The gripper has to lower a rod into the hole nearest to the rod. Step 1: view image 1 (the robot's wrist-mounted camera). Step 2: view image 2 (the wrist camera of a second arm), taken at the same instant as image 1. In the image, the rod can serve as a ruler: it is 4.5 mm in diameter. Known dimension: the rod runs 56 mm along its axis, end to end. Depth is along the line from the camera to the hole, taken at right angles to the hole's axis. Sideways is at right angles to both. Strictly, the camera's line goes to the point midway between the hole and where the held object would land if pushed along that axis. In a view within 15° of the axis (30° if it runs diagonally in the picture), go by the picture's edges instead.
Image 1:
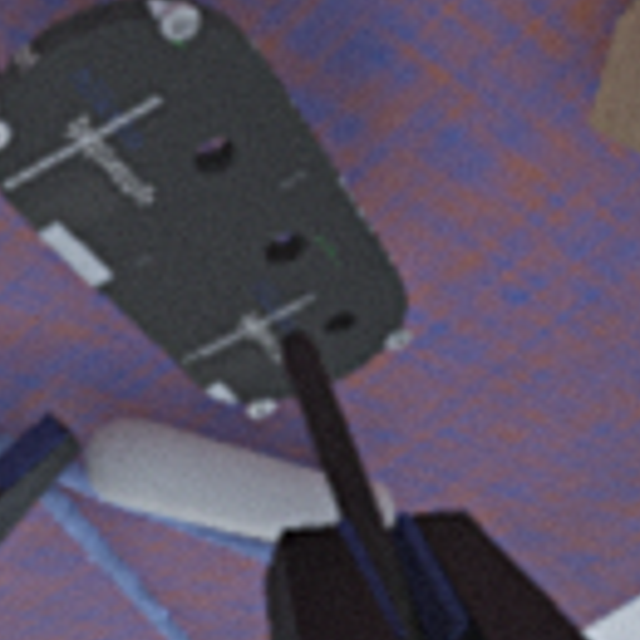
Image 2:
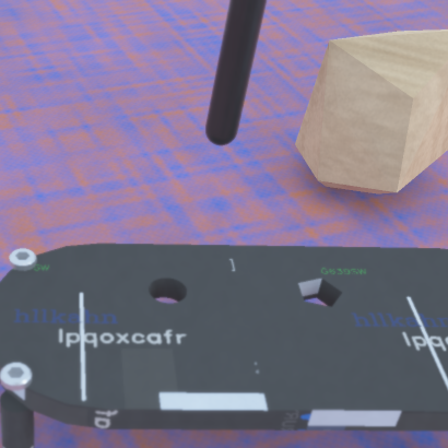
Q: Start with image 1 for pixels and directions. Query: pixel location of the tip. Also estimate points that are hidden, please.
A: (291, 334)
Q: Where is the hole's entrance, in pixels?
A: (215, 157)
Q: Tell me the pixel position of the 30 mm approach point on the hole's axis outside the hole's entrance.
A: (280, 342)
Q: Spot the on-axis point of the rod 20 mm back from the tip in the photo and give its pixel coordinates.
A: (348, 481)
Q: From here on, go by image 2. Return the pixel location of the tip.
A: (218, 143)
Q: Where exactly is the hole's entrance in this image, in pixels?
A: (167, 290)
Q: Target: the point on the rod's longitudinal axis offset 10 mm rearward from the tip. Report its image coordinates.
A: (232, 76)
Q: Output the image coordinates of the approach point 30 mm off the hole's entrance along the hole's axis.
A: (189, 124)
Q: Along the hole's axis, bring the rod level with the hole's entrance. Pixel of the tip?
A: (196, 288)
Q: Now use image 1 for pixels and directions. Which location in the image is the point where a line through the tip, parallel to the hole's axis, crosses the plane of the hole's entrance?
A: (233, 173)
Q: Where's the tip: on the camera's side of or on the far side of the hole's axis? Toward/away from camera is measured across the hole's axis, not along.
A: far side
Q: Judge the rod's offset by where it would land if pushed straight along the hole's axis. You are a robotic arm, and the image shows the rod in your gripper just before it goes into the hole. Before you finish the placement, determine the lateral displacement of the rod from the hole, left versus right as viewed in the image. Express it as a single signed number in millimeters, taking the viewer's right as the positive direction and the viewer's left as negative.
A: +1.5 mm
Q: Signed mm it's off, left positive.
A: -1.5 mm
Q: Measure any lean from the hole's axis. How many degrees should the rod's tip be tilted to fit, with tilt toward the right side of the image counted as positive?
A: 2°
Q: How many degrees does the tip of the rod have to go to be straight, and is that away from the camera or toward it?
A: 3°, away from the camera
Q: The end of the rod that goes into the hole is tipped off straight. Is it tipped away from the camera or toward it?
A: toward
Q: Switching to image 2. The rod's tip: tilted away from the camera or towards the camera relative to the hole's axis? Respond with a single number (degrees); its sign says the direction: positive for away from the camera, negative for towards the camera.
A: -2
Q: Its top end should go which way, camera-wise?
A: Toward the camera.
